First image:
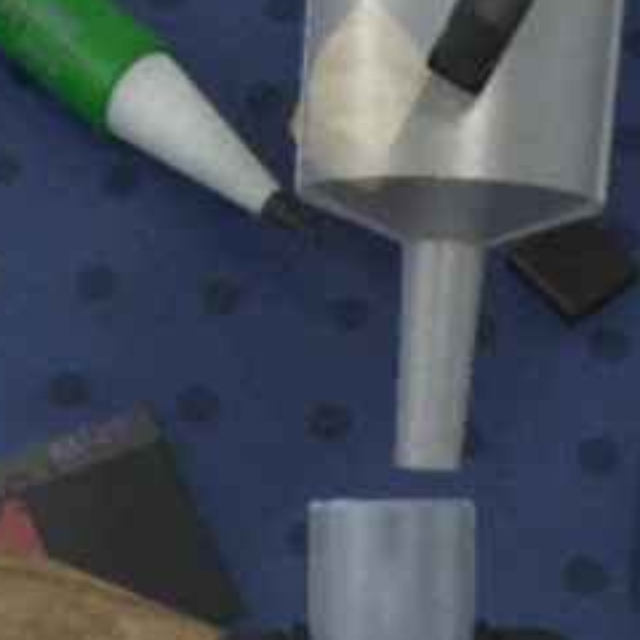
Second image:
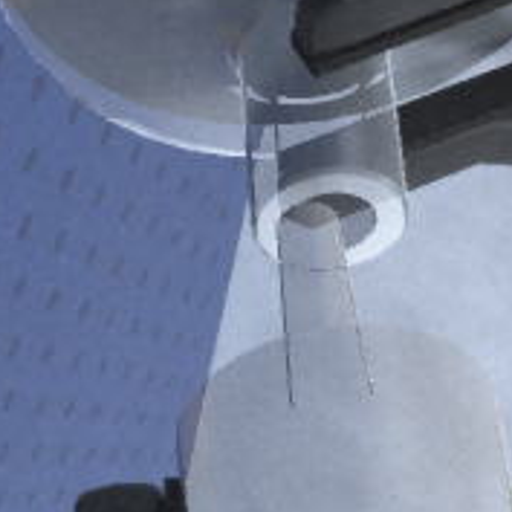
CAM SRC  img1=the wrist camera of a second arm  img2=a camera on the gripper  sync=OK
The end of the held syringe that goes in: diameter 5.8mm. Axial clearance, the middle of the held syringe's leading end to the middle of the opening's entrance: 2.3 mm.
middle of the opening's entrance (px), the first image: (391, 500)
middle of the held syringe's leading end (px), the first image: (427, 468)
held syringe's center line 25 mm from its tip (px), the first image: (455, 112)
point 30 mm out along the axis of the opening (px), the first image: (392, 66)
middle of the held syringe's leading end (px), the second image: (307, 224)
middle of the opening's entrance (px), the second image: (330, 223)
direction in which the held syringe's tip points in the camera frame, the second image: [-0.05, -0.86, 0.51]
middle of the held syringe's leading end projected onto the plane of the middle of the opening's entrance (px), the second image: (304, 199)
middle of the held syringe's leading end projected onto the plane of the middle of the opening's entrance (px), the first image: (426, 500)
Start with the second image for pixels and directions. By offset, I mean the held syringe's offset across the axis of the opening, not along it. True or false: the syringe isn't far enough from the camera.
True
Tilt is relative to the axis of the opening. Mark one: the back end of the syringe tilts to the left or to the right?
right
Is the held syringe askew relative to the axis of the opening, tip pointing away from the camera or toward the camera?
away
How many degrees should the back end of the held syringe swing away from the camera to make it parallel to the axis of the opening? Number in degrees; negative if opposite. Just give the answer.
4
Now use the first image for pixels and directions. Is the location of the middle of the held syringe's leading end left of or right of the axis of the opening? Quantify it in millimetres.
right, 3 mm
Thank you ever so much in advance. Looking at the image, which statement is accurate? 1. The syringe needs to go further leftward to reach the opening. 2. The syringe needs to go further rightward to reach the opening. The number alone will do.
1
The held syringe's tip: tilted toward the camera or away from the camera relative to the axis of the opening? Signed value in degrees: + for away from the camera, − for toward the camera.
1
